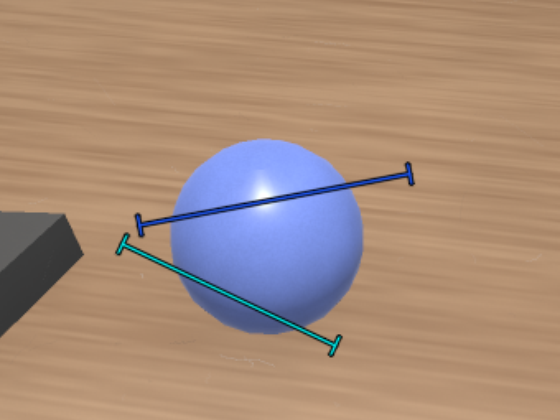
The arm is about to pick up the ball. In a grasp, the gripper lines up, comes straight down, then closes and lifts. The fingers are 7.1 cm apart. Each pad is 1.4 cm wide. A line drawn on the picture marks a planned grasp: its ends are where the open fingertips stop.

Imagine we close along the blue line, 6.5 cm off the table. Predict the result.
The fingers miss it, and close on air.
